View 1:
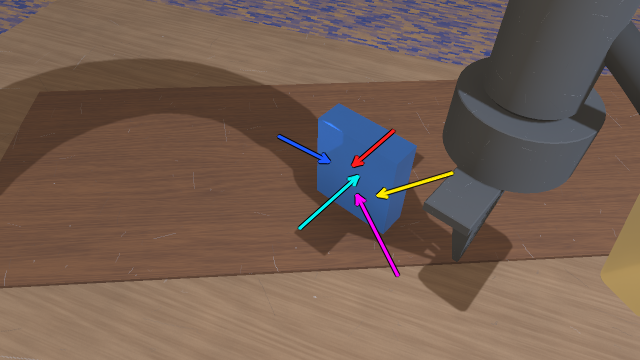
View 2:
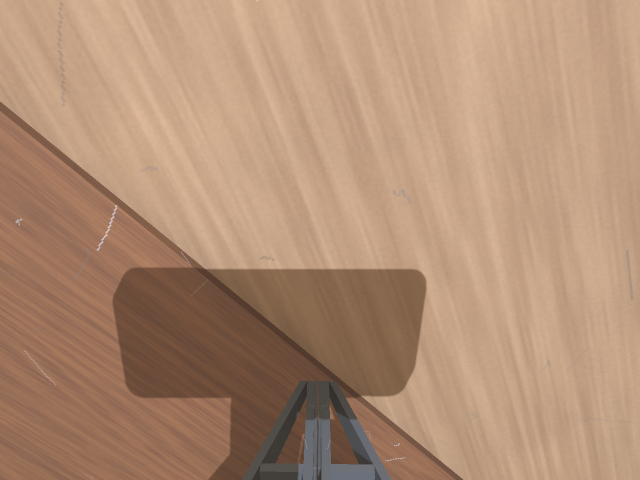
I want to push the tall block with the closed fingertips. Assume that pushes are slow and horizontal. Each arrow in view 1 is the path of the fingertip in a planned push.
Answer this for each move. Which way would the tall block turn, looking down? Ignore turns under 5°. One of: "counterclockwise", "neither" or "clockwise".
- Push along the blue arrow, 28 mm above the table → neither
